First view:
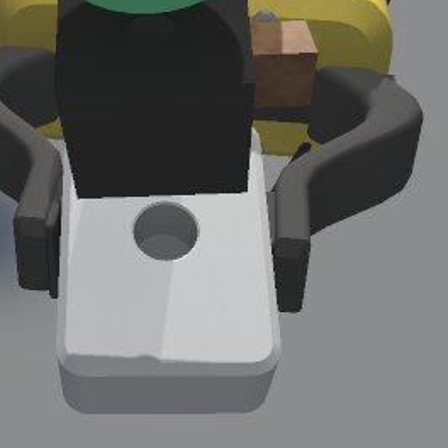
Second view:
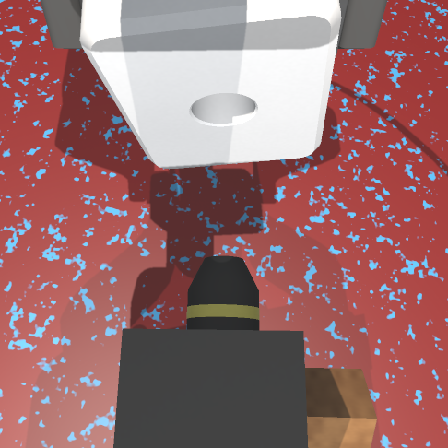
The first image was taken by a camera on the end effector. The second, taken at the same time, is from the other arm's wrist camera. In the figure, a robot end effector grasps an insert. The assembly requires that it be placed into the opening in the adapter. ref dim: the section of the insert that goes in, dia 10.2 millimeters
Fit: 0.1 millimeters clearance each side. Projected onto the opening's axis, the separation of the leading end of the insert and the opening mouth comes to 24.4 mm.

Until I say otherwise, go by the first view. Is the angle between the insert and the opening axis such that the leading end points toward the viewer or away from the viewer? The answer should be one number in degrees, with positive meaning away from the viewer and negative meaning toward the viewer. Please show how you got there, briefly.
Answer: Leading end at (162, 151)
30 mm back along its center line: (153, 14)
If it were straight, that would be at (169, 8)
The difference has a component of 6.1 px toward the viewer
At about 6.42 px/mm, that's 6.1 / 6.42 = 1.0 mm
Its tail end leans asin(1.0 / 30) = 2° that way, so its leading end points away from the viewer
=> 2
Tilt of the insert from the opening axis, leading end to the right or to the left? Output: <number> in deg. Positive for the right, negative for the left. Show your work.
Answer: Leading end at (162, 151)
30 mm back along its center line: (153, 14)
If it were straight, that would be at (169, 8)
The difference has a component of 16.2 px to the left
At about 8.59 px/mm, that's 16.2 / 8.59 = 1.9 mm
Its tail end leans asin(1.9 / 30) = 4° that way, so its leading end points to the right
=> 4
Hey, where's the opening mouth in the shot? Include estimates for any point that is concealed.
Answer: (165, 230)
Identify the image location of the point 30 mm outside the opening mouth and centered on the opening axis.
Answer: (172, 124)
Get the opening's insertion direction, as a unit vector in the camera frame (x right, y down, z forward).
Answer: [-0.01, 0.58, 0.81]
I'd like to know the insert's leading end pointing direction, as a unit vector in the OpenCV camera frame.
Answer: [0.06, 0.56, 0.83]
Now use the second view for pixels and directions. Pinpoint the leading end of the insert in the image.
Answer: (223, 259)
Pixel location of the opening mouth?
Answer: (223, 110)
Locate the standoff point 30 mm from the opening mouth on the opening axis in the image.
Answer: (234, 297)
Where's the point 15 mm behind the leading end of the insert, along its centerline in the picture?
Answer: (222, 368)
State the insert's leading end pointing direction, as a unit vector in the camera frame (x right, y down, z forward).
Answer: [0.02, -0.94, 0.35]
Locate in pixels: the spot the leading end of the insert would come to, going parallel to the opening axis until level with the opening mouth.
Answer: (216, 113)
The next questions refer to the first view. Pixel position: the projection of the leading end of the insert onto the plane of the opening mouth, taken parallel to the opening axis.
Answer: (158, 234)
